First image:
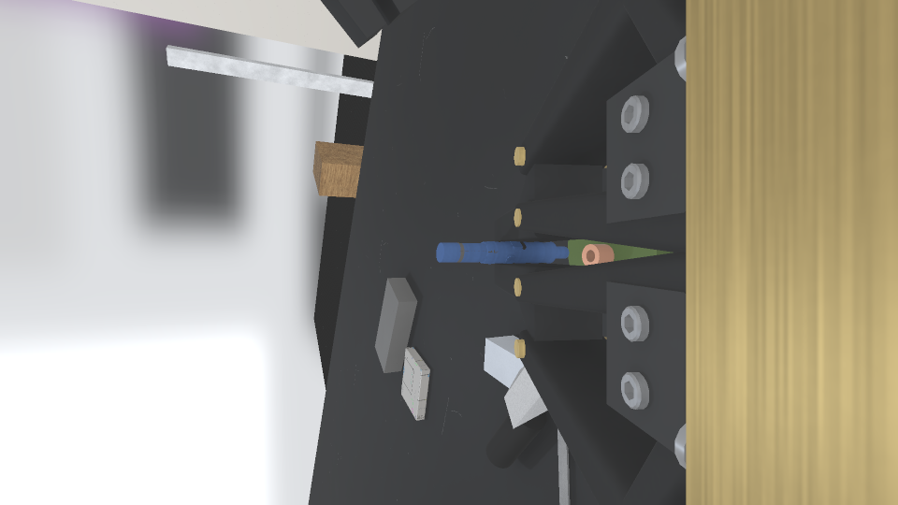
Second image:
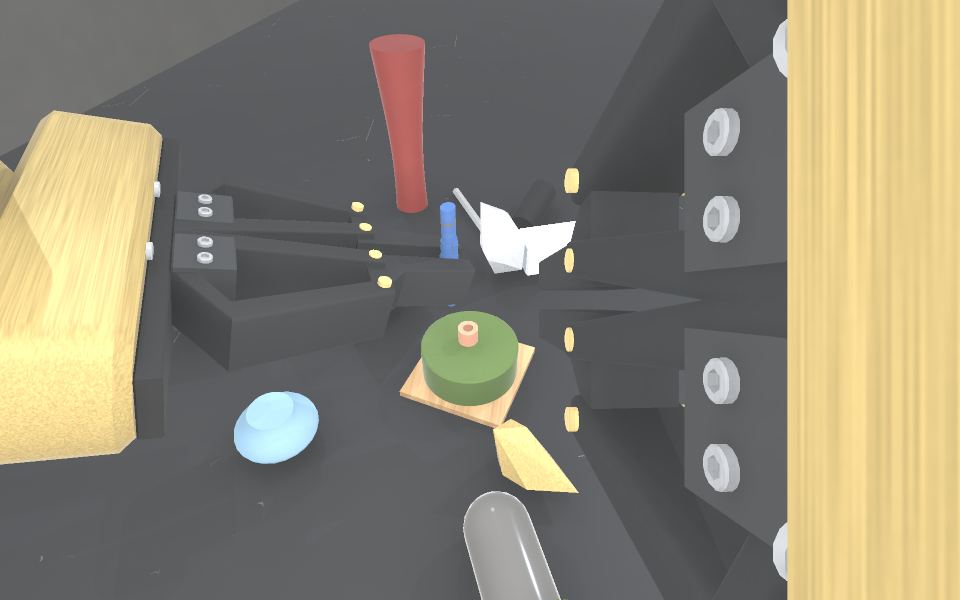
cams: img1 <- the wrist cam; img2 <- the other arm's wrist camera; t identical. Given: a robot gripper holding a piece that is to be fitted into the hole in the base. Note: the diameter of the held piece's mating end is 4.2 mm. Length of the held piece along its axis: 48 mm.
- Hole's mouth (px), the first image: (590, 256)
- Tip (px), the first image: (565, 252)
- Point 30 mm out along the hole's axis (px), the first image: (526, 256)
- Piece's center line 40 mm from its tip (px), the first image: (463, 252)
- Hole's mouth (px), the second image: (468, 327)
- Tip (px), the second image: (451, 303)
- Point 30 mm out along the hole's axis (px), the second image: (467, 277)
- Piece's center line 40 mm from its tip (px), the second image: (448, 224)
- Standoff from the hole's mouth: 19 mm
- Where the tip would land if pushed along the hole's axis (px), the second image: (453, 334)
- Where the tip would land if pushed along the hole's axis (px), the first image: (605, 252)

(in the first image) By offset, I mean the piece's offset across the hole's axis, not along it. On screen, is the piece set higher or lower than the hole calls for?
higher

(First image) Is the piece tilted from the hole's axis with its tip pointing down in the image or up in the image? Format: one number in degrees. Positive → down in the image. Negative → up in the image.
0

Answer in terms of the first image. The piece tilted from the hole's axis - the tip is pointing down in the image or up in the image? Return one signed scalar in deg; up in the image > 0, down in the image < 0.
0

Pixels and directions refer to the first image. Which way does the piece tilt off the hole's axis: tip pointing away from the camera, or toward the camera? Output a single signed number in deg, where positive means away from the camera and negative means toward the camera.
0

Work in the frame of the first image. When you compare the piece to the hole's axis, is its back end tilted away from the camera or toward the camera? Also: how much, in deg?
0°

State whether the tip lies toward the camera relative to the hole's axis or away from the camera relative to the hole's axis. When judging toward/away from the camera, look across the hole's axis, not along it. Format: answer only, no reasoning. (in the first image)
Toward

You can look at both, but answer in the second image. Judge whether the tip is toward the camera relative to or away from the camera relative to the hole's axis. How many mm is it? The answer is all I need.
Toward, 4 mm
